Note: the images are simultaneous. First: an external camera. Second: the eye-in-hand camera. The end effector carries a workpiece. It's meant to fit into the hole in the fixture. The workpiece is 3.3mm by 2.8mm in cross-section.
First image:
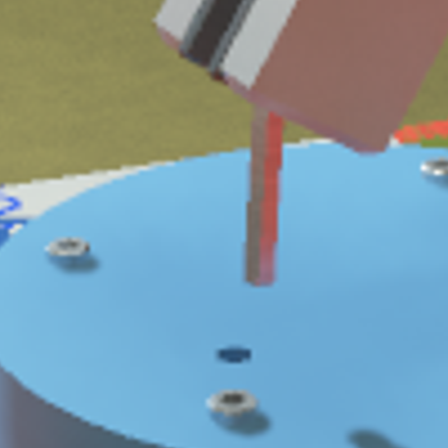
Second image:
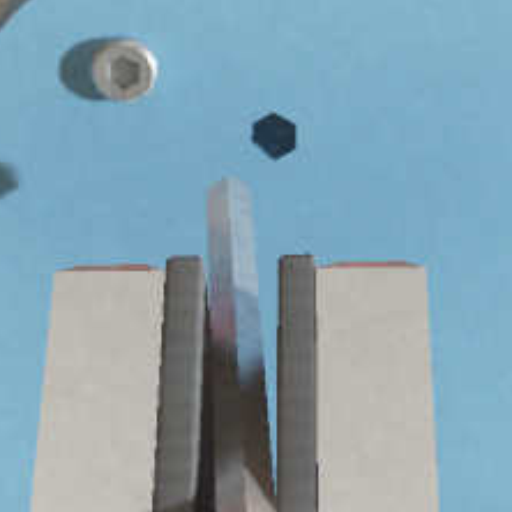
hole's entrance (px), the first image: (234, 355)
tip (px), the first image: (258, 281)
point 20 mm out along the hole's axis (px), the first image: (230, 153)
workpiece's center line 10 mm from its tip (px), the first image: (264, 176)
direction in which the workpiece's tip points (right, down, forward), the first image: [-0.06, 0.99, 0.16]
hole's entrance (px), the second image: (273, 136)
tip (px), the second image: (228, 197)
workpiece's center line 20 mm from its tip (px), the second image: (237, 365)
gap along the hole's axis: 8.3 mm
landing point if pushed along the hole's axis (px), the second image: (232, 153)
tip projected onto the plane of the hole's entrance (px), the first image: (260, 364)
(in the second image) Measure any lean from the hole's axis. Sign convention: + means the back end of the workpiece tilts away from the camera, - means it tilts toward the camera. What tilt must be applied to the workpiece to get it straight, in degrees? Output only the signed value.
-6
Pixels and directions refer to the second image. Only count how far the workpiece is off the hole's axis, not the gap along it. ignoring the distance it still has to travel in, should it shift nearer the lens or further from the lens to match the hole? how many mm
nearer the lens, 1.4 mm
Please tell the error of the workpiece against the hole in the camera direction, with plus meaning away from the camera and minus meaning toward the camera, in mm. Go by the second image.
+1.4 mm
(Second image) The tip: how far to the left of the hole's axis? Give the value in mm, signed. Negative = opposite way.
2.8
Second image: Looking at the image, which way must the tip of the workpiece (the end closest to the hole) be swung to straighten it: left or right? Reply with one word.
right
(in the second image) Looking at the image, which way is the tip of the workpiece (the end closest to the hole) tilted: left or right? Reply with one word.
left
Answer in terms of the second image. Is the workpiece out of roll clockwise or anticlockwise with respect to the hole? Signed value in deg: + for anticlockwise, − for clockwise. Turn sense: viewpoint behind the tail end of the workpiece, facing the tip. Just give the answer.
0
